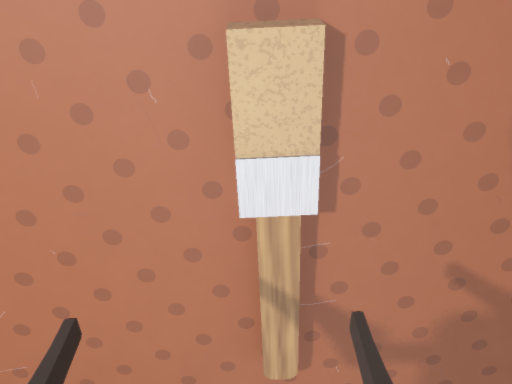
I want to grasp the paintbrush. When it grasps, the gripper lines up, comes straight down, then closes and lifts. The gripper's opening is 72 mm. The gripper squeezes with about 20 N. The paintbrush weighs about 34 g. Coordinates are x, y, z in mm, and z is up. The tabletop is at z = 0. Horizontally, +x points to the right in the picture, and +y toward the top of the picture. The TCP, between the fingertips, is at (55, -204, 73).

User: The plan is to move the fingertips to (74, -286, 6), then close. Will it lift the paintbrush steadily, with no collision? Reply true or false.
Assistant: true

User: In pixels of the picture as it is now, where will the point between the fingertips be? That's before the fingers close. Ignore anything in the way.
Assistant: (267, 329)

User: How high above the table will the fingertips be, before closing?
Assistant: 6 mm
